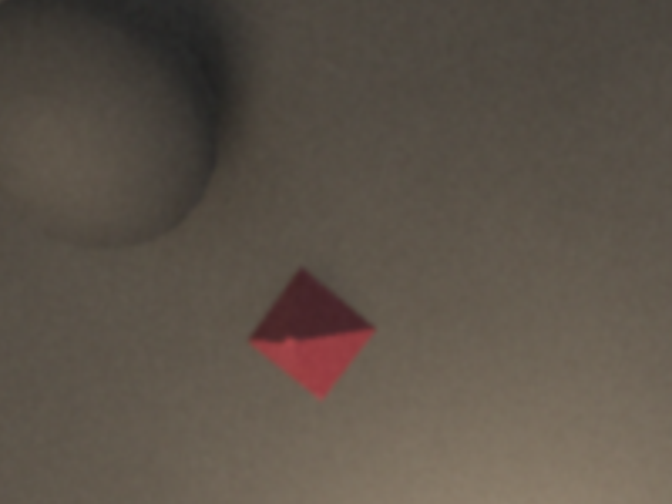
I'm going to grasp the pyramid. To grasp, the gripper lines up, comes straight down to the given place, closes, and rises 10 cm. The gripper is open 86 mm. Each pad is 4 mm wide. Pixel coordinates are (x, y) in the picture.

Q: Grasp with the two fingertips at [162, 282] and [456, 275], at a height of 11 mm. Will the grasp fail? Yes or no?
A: Yes
